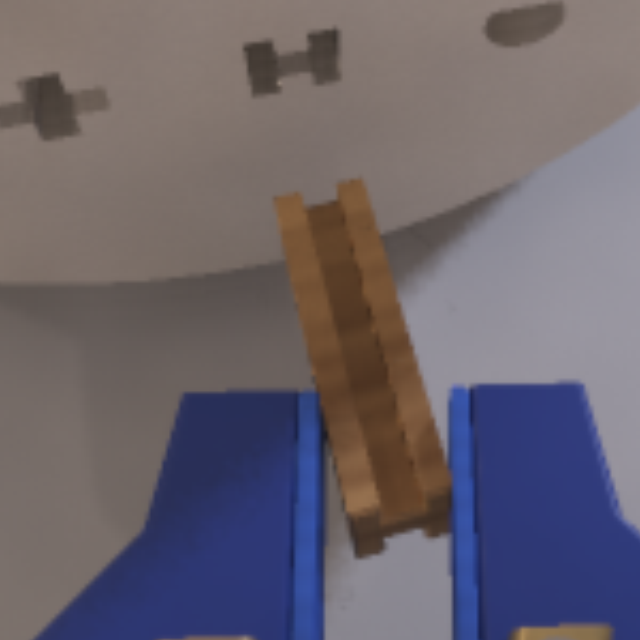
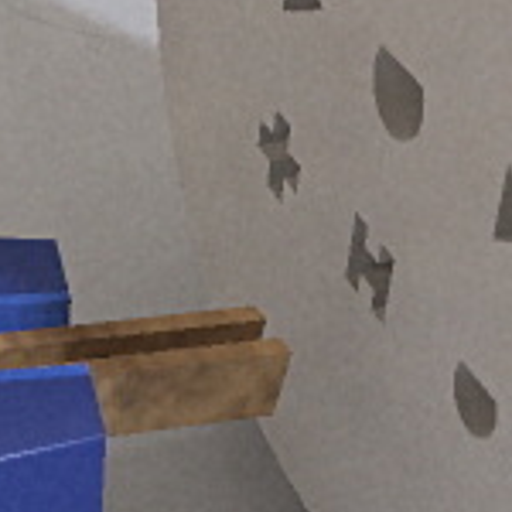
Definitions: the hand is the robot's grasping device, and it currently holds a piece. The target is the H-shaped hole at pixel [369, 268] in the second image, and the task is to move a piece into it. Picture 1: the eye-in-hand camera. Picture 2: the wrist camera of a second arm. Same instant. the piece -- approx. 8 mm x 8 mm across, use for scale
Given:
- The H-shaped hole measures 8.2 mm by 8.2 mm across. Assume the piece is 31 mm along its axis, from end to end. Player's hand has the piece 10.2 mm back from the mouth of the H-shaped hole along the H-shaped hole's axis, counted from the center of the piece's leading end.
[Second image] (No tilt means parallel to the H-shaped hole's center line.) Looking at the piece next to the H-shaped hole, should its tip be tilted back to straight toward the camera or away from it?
Its tip should be tilted back toward the camera.
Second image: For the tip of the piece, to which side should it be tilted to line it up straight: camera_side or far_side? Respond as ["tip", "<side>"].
["tip", "camera_side"]
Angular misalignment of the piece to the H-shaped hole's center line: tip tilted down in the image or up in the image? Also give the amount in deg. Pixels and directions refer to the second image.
down, 5°
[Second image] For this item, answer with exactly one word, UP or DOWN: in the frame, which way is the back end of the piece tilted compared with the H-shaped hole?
UP
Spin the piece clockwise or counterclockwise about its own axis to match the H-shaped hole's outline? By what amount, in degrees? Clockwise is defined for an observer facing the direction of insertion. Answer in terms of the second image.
0°
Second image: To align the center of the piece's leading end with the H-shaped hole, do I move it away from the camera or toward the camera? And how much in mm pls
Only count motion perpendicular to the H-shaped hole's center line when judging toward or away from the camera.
toward, 6.1 mm
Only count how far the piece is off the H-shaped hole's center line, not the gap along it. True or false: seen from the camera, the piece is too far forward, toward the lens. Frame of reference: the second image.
False
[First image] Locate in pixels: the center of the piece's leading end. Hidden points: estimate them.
(321, 212)
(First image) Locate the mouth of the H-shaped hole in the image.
(294, 63)
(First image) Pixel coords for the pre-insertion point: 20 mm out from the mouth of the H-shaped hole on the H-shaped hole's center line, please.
(336, 263)
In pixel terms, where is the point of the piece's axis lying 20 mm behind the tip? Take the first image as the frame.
(372, 404)
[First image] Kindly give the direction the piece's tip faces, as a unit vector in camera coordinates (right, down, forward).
[-0.28, -0.71, 0.64]
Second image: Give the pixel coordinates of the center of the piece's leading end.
(266, 359)
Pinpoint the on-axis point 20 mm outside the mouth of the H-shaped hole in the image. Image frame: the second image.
(184, 308)
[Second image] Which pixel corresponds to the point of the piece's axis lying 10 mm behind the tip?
(179, 370)
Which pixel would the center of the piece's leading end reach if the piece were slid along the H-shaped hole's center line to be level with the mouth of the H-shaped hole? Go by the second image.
(357, 339)
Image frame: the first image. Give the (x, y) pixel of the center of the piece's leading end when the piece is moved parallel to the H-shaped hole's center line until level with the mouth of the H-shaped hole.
(302, 118)
